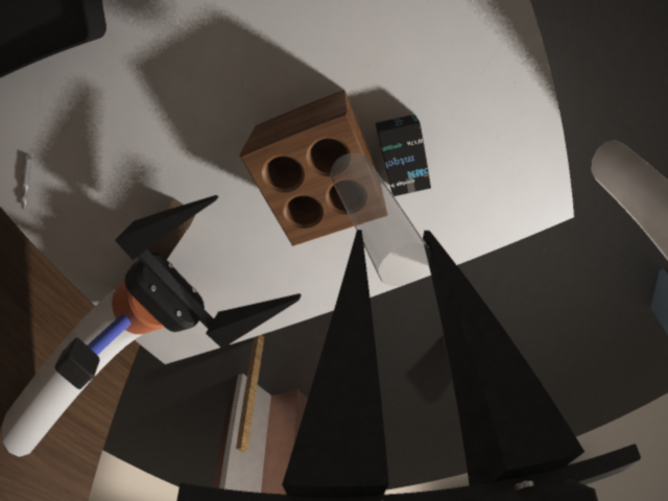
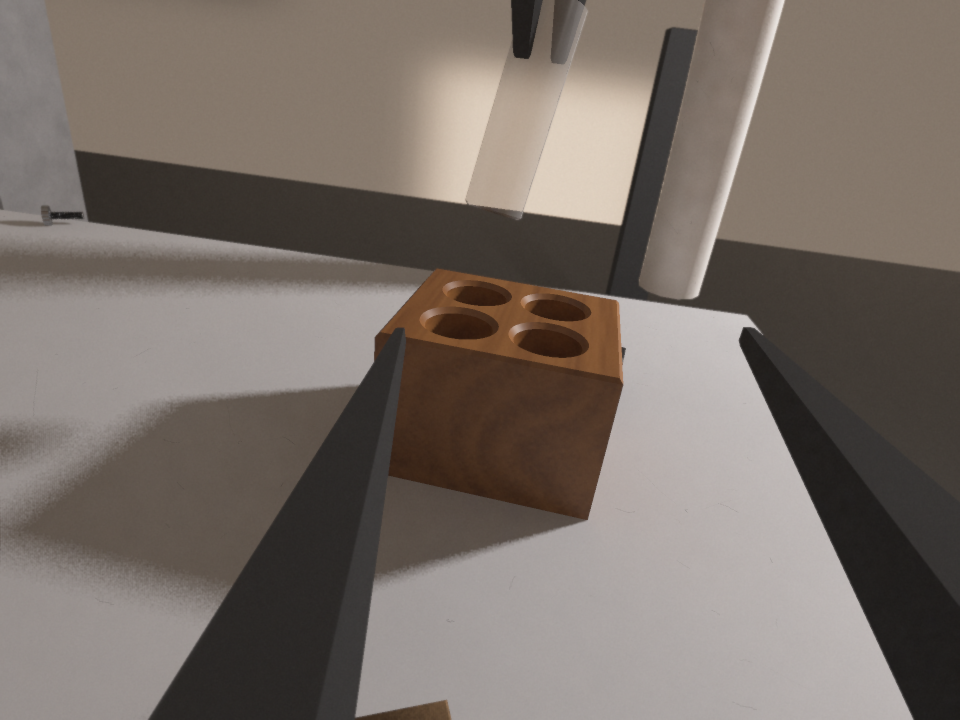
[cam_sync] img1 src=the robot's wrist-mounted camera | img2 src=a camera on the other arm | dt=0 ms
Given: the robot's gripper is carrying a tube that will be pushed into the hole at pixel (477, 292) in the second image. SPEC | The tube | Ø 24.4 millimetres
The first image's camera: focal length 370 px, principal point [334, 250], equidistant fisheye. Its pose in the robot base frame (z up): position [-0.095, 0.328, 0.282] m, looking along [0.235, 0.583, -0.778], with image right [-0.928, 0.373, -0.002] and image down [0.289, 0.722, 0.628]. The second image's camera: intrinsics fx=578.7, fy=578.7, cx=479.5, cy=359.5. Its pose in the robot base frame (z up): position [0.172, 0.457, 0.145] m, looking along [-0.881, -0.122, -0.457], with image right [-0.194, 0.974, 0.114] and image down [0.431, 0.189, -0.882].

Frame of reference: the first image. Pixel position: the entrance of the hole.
[328, 157]

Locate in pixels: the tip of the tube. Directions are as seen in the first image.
[350, 170]

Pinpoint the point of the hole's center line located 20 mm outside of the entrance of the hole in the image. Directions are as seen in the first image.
[328, 170]

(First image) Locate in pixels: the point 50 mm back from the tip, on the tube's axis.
[380, 222]

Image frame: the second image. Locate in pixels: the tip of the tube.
[492, 211]

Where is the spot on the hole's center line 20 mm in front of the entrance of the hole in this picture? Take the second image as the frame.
[482, 245]

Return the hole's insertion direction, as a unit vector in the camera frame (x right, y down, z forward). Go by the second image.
[-0.11, 0.88, 0.46]

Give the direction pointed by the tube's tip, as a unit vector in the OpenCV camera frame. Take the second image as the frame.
[-0.30, 0.92, 0.27]

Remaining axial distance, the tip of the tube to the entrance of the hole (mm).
31 mm

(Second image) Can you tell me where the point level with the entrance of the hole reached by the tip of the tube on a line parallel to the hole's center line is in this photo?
[483, 281]

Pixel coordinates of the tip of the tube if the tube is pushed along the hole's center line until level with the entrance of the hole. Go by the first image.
[348, 149]

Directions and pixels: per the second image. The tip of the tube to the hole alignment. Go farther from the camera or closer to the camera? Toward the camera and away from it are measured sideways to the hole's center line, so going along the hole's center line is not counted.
closer

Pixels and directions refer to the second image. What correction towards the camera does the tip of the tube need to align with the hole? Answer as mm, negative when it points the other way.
14

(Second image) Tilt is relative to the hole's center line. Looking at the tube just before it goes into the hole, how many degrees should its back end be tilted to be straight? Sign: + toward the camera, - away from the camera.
+11°

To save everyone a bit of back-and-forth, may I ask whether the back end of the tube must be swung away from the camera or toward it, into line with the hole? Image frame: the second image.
Toward

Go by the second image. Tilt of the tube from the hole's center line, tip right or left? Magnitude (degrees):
left, 10 degrees

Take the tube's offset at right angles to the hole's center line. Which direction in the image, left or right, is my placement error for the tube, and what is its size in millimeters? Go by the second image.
Right, 2 mm

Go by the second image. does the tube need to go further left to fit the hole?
yes

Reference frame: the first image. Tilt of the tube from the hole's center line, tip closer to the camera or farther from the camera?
closer

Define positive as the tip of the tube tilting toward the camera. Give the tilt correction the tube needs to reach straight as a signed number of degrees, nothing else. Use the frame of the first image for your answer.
-4
